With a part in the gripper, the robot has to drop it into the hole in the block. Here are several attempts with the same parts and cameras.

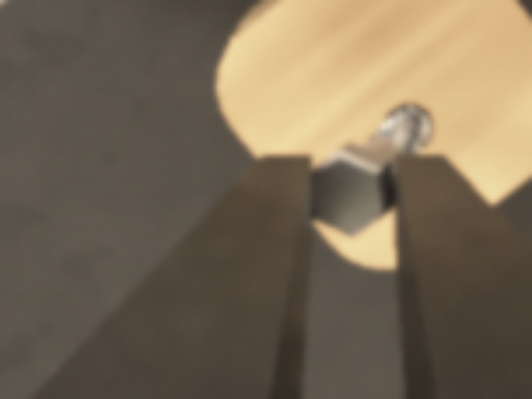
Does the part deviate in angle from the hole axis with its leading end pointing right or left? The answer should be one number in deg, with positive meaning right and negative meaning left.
15

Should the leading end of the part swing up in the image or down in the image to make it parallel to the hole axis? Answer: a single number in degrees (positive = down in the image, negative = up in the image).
0

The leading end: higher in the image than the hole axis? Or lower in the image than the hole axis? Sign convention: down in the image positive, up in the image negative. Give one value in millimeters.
-1.7

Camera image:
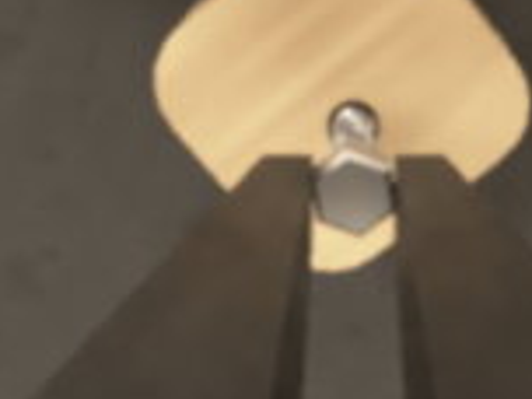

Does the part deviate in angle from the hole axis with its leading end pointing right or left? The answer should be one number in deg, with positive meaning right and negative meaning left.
0

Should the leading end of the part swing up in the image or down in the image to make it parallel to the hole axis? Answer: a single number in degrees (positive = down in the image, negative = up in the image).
0

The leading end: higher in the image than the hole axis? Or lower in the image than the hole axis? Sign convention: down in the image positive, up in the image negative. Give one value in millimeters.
0.0

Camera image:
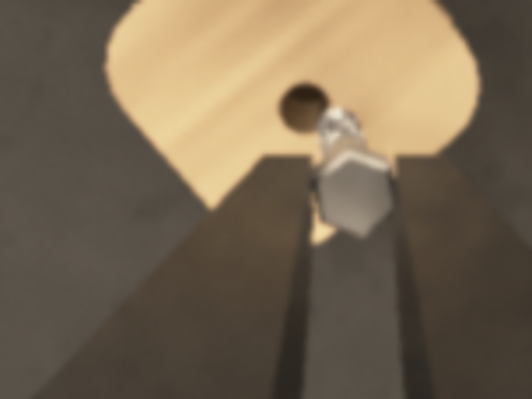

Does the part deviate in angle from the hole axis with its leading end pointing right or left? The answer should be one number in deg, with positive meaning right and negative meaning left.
-3

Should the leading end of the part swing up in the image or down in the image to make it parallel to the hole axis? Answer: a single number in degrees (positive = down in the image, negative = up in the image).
0

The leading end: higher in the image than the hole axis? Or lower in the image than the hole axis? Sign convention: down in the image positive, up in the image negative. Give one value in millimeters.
1.8

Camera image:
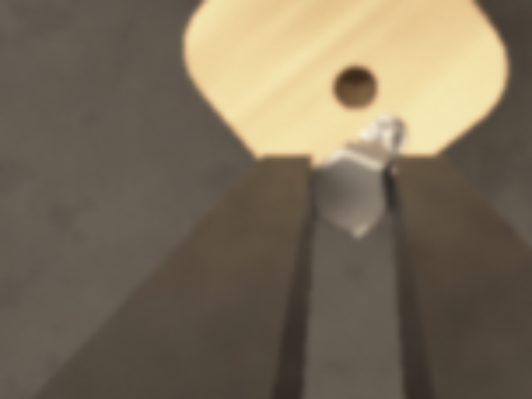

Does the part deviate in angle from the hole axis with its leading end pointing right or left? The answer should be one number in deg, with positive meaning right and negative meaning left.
9

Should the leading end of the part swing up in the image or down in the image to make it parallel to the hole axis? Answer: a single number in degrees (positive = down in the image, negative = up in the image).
-2

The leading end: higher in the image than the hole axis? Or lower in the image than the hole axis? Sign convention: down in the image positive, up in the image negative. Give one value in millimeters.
-0.3

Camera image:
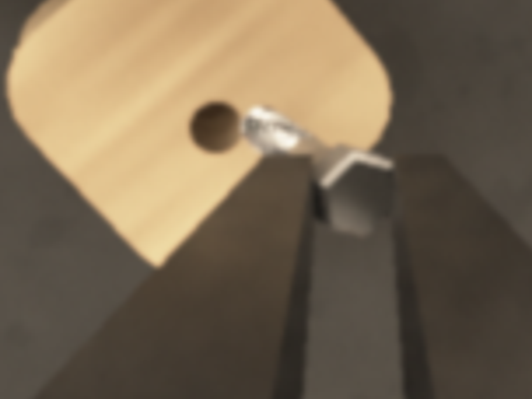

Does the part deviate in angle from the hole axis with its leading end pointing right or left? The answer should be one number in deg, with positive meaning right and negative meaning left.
-14

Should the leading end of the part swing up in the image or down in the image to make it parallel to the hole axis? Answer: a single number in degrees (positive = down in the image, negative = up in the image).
1

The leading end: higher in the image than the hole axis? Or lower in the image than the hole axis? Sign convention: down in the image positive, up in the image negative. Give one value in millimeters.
-0.1
